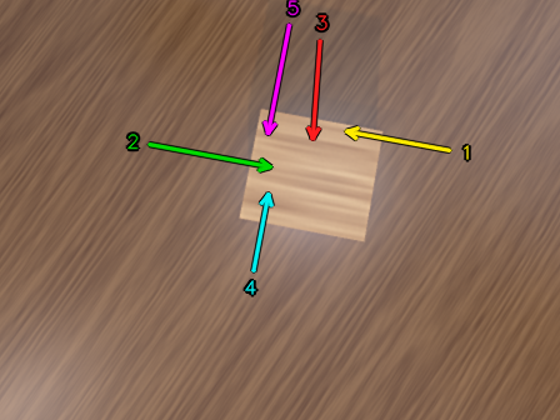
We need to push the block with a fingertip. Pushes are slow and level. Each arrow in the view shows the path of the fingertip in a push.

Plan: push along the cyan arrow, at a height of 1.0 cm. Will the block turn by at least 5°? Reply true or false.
true
